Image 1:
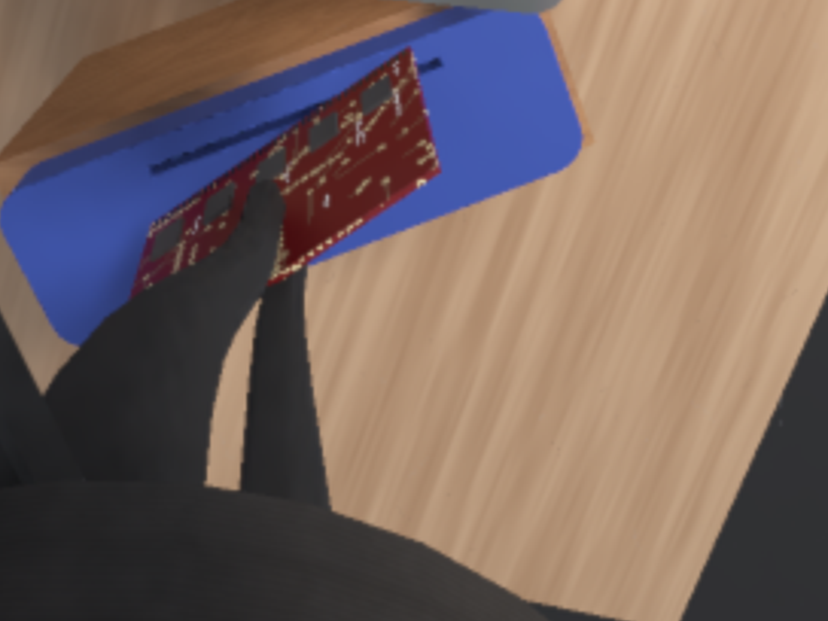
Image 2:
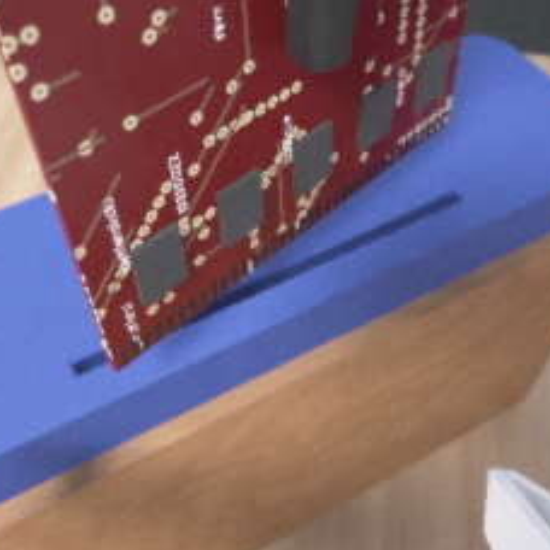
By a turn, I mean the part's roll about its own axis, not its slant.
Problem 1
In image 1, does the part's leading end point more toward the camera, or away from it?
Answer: away
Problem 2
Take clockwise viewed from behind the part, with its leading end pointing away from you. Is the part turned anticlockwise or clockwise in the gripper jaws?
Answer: anticlockwise
